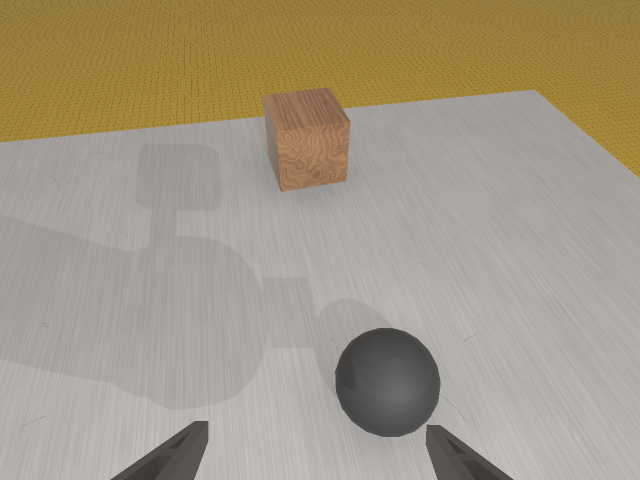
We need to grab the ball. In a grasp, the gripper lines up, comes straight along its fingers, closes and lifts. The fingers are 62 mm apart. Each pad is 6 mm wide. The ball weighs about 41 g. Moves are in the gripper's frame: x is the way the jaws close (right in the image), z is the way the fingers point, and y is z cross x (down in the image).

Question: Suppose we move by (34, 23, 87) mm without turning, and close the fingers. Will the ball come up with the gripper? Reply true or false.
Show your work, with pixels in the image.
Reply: Open fingertips: (324, 381) and (450, 383)
Their height above the table: 24 mm
Way in: clear.
The fingers overlap it by 25 mm from their tips.
Width at the pads: 50 mm
Once gripped, the pads press on it head-on.
Weight: about 41 g
Center of mass: (386, 380)
The pads can hold that.
Answer: true

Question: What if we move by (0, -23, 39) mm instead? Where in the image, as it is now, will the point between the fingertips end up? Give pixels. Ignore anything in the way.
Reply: (319, 316)

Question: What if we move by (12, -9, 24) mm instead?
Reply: (352, 369)

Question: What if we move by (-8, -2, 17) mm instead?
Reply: (292, 398)
